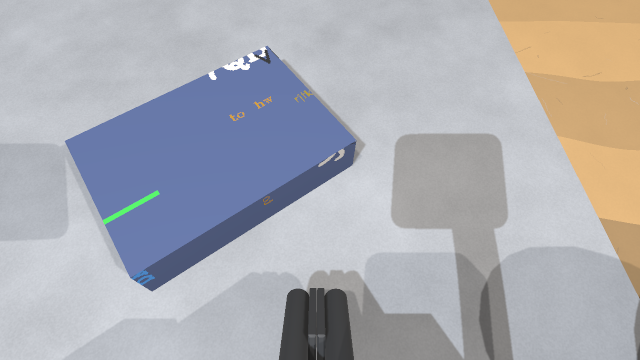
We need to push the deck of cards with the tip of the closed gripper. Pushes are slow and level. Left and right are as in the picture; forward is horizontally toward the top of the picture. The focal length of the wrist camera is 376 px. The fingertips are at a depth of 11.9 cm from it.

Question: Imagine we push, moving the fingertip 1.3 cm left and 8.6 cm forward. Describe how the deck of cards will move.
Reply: It slides, and turns counterclockwise by about 40° (seen from above).

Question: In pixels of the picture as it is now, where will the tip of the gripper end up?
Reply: (286, 105)
